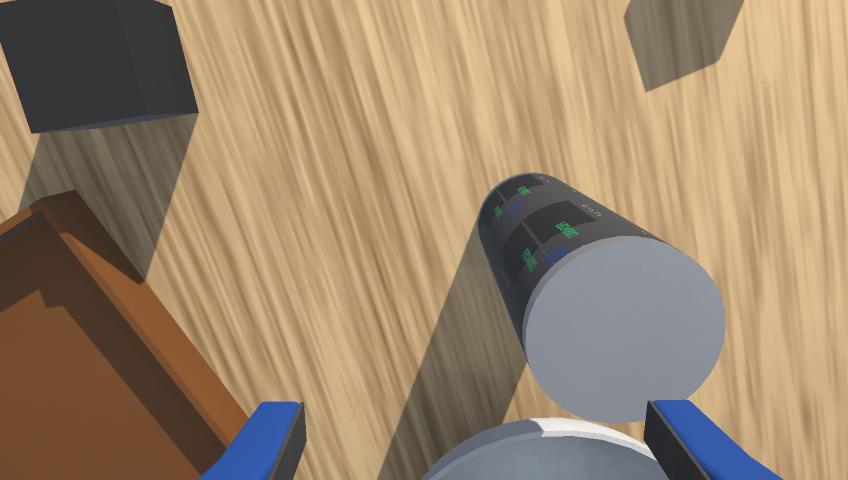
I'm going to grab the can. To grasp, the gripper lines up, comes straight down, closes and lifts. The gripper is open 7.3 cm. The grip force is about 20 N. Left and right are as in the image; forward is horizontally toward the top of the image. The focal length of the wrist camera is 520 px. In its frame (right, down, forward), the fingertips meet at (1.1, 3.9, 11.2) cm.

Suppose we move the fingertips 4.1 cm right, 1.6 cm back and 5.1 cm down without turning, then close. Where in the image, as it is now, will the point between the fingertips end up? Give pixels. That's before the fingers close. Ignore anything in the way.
(588, 368)

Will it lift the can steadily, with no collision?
No.

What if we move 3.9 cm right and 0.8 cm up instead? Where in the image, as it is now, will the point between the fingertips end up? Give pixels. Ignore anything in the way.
(671, 443)

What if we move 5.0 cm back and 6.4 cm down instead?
(455, 439)

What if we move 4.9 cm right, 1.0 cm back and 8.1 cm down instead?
(586, 315)
